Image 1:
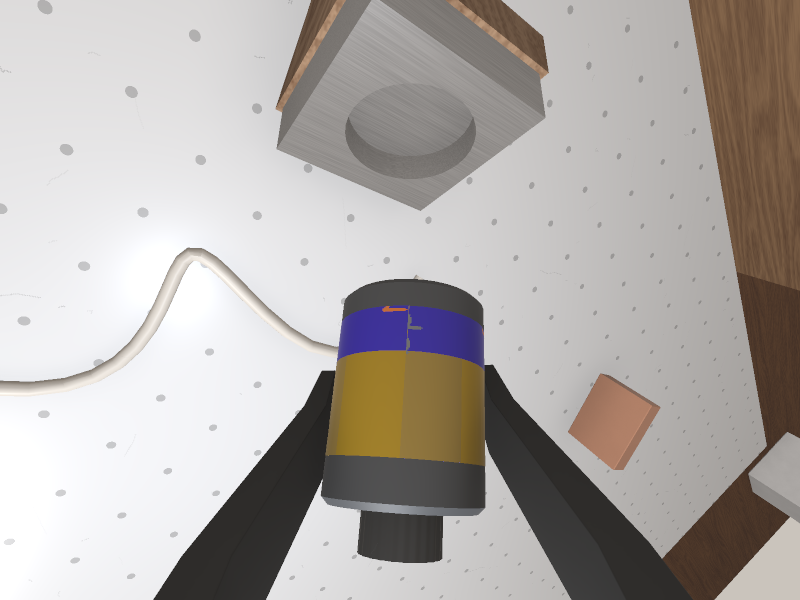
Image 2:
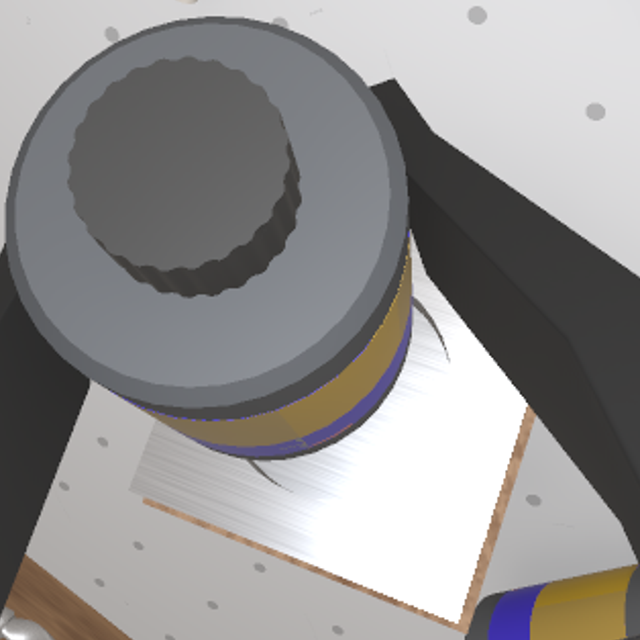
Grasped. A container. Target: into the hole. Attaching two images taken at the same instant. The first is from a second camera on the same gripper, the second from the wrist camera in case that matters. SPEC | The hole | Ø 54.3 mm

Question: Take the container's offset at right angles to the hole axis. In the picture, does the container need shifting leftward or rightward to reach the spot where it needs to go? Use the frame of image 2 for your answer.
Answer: It needs shifting rightward.

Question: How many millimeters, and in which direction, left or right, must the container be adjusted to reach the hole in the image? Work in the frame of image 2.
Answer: 1.5 mm, right

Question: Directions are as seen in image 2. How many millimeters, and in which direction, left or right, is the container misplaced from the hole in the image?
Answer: 1.5 mm, left

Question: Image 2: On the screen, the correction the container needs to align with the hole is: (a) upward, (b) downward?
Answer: (a) upward

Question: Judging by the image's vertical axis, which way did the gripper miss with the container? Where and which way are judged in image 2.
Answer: Down

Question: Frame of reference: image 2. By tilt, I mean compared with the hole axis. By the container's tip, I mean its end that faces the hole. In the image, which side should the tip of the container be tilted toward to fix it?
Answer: Right
